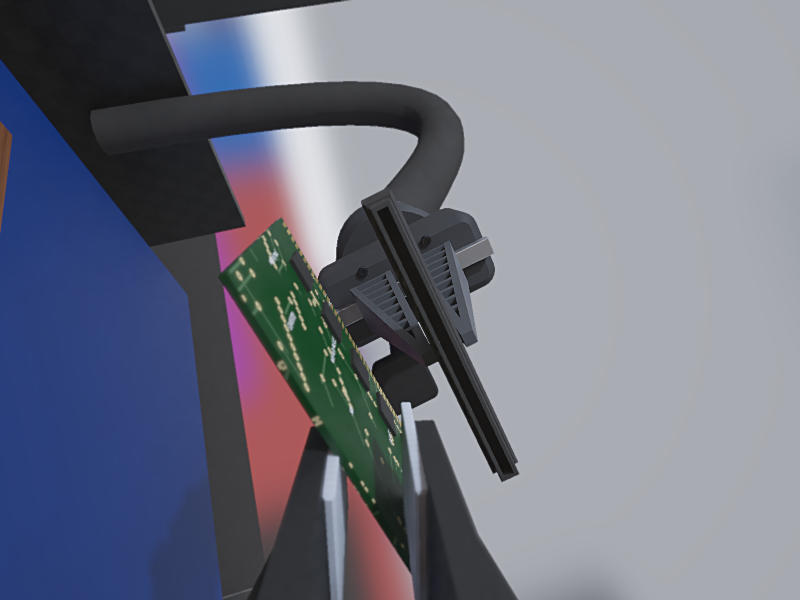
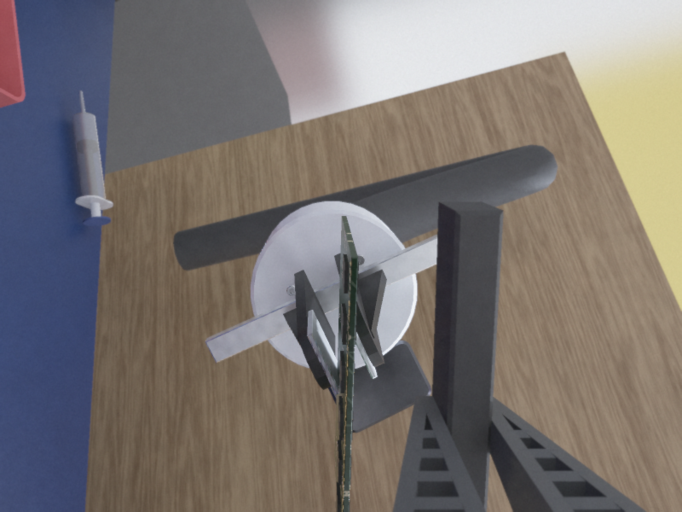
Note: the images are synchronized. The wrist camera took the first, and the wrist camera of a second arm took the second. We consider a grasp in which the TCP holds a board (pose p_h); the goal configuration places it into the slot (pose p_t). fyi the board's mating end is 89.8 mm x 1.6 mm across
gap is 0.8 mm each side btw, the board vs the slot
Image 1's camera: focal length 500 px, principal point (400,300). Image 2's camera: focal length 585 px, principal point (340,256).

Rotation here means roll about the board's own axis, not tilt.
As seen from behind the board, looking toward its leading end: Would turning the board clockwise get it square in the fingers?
yes

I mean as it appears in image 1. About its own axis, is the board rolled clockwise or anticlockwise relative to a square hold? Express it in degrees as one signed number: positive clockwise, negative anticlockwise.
-26
